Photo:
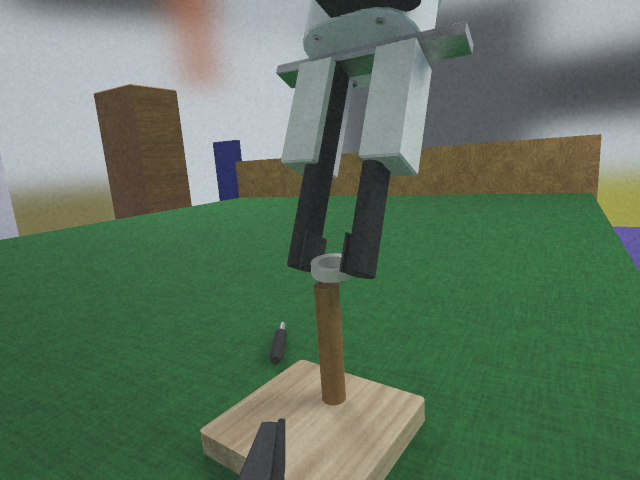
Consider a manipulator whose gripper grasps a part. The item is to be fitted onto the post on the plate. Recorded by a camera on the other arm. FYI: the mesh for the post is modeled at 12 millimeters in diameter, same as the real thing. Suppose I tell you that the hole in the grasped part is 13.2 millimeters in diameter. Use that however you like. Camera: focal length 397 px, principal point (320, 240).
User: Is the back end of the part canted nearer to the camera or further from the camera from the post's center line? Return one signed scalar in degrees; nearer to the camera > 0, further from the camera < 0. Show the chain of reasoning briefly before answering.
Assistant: If it were straight, the part would be seen about 74° from end-on
It's seen about 64° from end-on
Its back end leans 74 - 64 = 10° nearer to the camera, so its leading end points further from the camera
Final answer: 10
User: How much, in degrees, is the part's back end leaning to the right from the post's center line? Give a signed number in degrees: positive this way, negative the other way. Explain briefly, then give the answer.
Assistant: Leading end at (332, 273)
10 mm back along its center line: (331, 253)
If it were straight, that would be at (331, 252)
The difference has a component of 0.0 px to the right
At about 2.14 px/mm, that's 0.0 / 2.14 = 0.0 mm
Its back end leans asin(0.0 / 10) = 0° that way
Final answer: 0
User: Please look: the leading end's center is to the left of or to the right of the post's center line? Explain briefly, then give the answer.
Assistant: Leading end at (332, 273), post at (326, 284)
Gap along the axis ≈ 4.6 mm
Pushed straight on, it lands at (333, 282)
Its miss has a component of 7.2 px to the right
Scale that way ≈ 2.12 px/mm
Offset = 7.2 / 2.12 = 3.4 mm
Final answer: right
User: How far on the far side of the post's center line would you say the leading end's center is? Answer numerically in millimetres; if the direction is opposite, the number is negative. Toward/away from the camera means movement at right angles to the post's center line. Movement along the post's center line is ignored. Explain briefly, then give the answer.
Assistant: Leading end at (332, 273), post at (326, 284)
Gap along the axis ≈ 4.6 mm
Pushed straight on, it lands at (333, 282)
Its miss has a component of 2.0 px further from the camera
Scale that way ≈ 0.66 px/mm
Offset = 2.0 / 0.66 = 3.0 mm
Final answer: 3.0
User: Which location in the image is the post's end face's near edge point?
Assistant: (326, 288)
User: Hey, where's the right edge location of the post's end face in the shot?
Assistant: (339, 283)
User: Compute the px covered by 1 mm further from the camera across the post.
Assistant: 0.7
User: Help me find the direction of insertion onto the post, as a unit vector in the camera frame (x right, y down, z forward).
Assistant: [0.07, 0.98, 0.20]
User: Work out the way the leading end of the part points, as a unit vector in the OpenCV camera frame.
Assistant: [0.07, 0.93, 0.37]
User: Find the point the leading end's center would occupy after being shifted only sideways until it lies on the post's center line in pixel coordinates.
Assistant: (325, 275)
